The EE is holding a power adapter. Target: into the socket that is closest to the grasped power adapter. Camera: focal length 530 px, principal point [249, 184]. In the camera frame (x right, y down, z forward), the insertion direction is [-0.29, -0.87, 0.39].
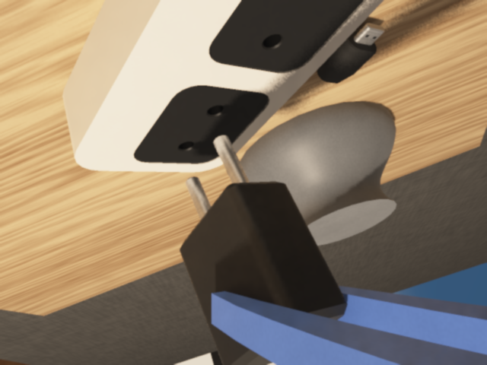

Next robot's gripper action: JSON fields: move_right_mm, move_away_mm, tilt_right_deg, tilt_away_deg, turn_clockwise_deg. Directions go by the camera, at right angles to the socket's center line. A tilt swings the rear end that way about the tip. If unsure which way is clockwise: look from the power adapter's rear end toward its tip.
{"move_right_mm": 1.3, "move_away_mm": 3.0, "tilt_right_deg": -6, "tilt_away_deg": 4, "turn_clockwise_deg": 0}

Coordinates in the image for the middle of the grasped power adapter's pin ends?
[205, 160]

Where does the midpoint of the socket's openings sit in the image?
[200, 129]

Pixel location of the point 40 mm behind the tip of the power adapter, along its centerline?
[260, 283]

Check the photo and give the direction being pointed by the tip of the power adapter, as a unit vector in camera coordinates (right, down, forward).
[-0.39, -0.81, 0.45]

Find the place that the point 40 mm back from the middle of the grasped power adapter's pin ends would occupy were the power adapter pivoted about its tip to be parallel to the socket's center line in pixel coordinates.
[246, 292]
